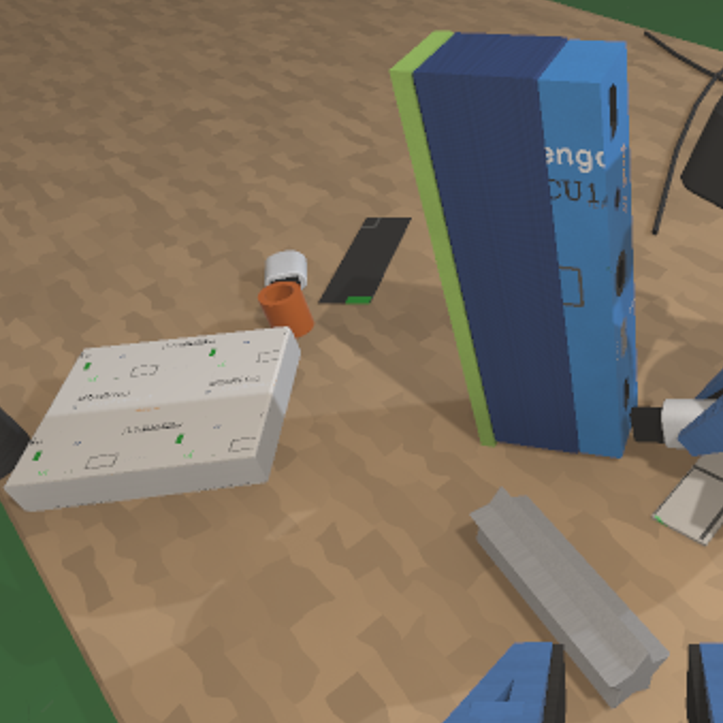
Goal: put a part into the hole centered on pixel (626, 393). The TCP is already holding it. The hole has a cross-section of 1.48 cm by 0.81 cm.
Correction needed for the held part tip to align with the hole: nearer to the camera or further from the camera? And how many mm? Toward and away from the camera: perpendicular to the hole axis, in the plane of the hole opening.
Unclear from this view: probably between 7 mm nearer and 11 mm further. A closer look or another angle would help.
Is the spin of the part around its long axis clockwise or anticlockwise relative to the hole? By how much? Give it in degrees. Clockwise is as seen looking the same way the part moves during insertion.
Can't tell exactly from this view: somewhere between 19 deg clockwise and 9 deg anticlockwise. I'd look again from closer, or from another side.
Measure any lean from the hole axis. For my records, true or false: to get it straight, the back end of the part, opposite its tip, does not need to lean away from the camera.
False
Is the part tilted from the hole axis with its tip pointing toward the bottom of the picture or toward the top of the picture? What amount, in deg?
5 deg down
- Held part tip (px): (634, 422)
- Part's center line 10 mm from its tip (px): (659, 423)
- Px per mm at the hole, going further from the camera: 0.5
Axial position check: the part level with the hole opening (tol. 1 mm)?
No
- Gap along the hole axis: 5 mm
